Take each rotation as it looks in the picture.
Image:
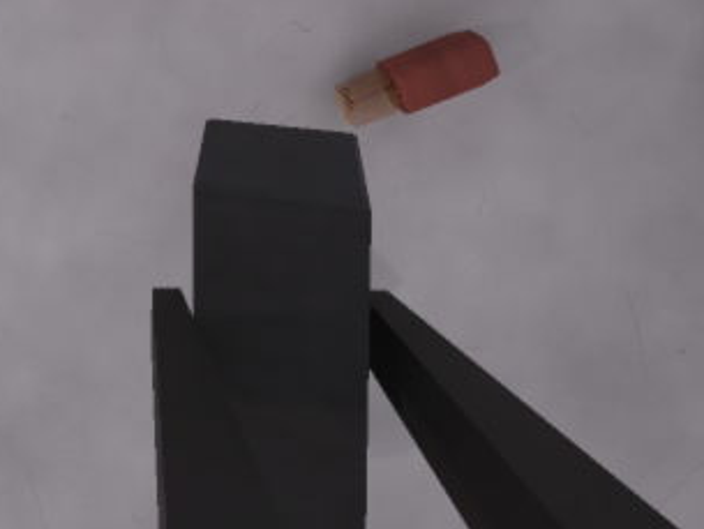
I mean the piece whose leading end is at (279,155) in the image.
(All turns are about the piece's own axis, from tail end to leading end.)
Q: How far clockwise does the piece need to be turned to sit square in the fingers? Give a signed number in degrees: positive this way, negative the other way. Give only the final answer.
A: -18
